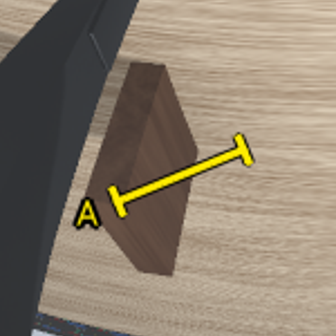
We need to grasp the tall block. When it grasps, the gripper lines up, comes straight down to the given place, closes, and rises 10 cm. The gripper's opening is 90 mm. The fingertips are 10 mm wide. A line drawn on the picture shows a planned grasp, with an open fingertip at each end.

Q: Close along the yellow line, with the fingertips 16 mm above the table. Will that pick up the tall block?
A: No
